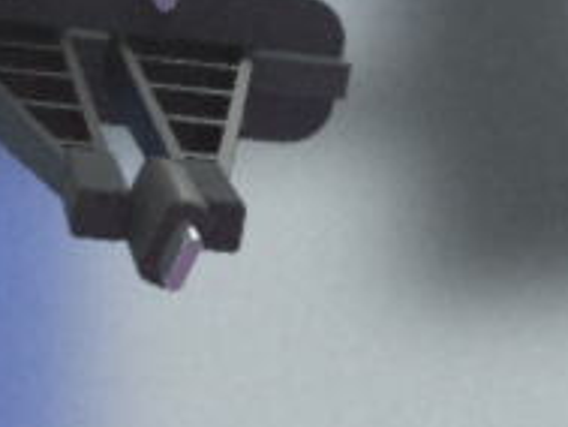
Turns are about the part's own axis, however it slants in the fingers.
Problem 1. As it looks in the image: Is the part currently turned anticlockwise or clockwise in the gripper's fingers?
clockwise

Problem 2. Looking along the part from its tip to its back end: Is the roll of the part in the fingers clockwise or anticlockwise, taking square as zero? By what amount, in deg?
clockwise, 17.3°

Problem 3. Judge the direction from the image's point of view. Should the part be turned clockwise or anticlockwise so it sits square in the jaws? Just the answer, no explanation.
anticlockwise
